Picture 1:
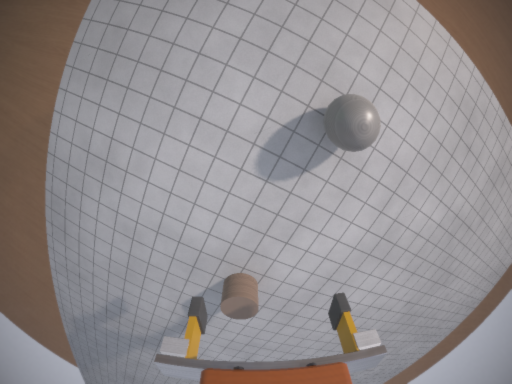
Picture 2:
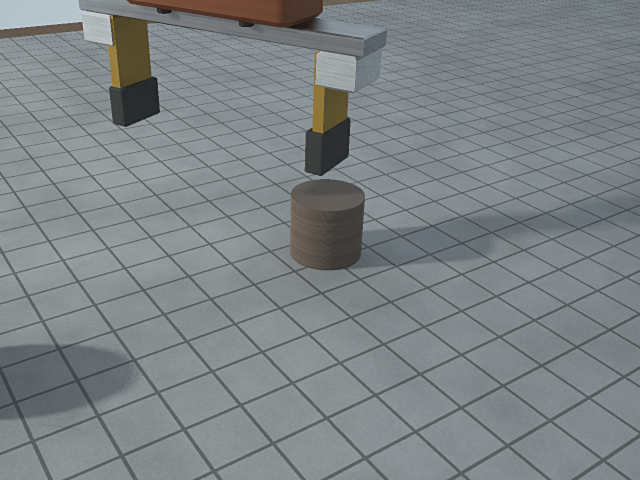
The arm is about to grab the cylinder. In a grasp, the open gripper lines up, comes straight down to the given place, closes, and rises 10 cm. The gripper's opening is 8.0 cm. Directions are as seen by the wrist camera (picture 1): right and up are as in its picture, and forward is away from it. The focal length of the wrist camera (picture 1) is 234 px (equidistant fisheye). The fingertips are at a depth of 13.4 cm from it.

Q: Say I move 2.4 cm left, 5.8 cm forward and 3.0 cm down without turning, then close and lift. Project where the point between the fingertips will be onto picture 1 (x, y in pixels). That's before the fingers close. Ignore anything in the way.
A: (238, 306)

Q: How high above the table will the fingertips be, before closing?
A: 2.2 cm

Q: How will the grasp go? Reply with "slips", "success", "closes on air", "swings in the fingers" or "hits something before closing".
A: success

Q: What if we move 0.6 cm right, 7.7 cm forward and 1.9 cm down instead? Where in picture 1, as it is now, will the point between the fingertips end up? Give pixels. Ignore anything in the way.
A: (270, 288)

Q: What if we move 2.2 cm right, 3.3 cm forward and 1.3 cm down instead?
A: (294, 302)

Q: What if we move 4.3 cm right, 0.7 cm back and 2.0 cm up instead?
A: (341, 279)

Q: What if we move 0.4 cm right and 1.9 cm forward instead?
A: (273, 295)

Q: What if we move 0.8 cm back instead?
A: (270, 314)

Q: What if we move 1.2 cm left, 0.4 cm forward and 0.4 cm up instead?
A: (250, 299)

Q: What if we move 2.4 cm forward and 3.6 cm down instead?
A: (266, 333)

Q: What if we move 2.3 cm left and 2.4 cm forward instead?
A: (235, 292)
